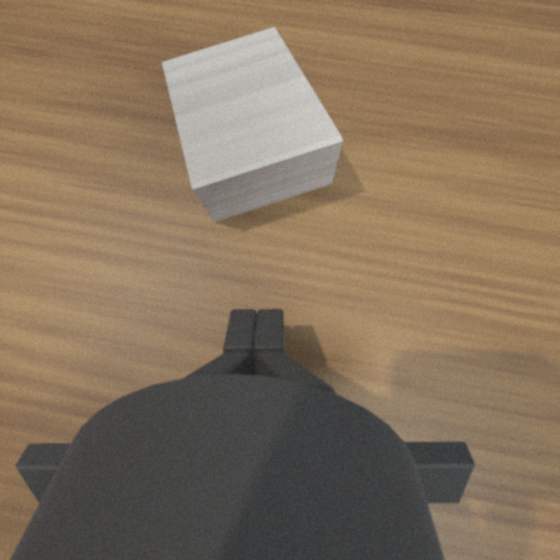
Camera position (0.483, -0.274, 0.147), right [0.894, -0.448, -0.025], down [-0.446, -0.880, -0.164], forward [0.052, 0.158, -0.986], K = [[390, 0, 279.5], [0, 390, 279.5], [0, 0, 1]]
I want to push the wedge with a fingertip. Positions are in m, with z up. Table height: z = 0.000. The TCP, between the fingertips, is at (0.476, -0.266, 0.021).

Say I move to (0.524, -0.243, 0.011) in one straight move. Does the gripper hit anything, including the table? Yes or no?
No
